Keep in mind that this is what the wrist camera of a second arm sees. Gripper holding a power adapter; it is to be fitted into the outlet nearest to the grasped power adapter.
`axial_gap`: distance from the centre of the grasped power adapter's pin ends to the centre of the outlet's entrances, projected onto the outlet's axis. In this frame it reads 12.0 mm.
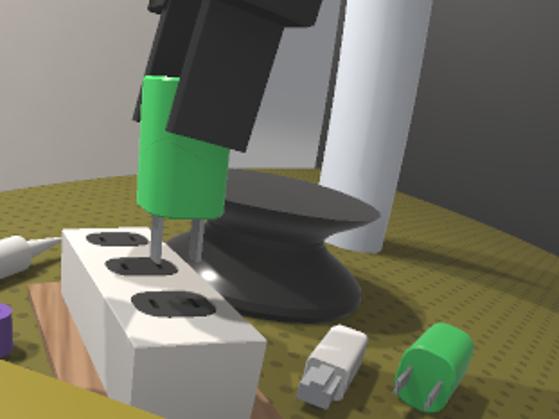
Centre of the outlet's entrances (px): [174, 303]
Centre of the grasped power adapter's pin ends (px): [175, 260]
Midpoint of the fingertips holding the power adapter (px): [184, 134]
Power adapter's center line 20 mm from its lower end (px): [180, 197]
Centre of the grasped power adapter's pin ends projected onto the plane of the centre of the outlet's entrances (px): [171, 296]
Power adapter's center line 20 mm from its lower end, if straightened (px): [181, 197]
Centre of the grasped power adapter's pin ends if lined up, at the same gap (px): [178, 266]
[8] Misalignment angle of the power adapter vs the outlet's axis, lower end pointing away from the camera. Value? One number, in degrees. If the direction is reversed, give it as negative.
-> 1
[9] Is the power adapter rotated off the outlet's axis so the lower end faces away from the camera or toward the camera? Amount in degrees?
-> 1 deg away
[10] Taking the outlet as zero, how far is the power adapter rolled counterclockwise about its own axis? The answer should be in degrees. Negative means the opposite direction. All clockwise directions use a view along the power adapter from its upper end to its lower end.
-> 0
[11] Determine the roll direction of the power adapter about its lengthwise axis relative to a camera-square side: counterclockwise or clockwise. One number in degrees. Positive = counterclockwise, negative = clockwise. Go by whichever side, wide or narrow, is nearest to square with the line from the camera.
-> 21
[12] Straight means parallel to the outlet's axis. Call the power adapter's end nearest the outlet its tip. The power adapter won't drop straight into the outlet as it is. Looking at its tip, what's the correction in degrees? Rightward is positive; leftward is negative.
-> -2°
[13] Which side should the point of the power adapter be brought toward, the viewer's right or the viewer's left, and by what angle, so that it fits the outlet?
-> The viewer's left, 2°
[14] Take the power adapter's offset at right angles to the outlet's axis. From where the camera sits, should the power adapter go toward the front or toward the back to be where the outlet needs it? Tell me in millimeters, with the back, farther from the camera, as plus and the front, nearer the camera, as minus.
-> -5.6 mm
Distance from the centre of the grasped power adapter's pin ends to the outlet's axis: 5.7 mm
